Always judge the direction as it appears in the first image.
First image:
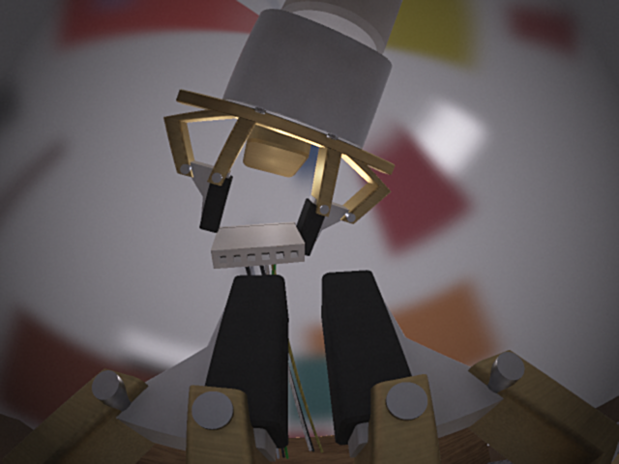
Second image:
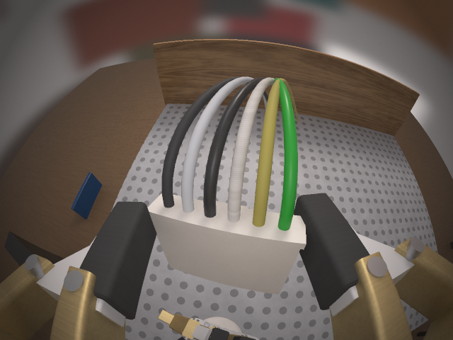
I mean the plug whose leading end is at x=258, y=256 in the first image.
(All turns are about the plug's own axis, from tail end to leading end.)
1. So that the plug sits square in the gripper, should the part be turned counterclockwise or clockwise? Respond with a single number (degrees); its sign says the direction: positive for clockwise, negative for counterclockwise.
20
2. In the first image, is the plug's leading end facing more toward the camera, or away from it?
Toward
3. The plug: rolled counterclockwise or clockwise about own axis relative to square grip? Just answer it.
Counterclockwise
